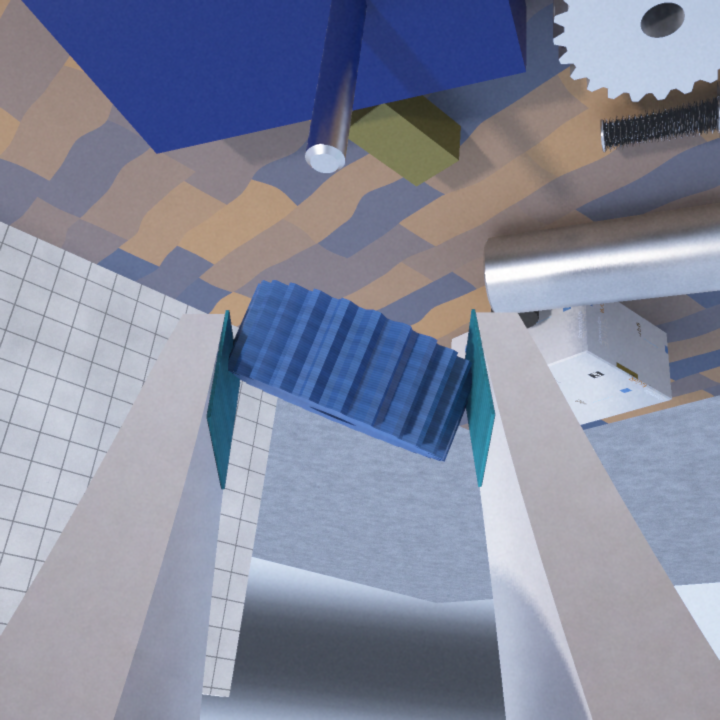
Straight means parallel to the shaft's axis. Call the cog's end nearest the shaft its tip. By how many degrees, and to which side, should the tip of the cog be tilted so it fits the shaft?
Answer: 15° to the left

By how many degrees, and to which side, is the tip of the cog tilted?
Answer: 15° to the right

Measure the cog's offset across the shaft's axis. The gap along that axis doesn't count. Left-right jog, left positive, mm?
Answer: 12 mm

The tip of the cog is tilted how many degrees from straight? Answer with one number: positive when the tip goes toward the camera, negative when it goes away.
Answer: +19°

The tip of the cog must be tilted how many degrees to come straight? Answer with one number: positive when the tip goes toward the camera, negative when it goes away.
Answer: -19°
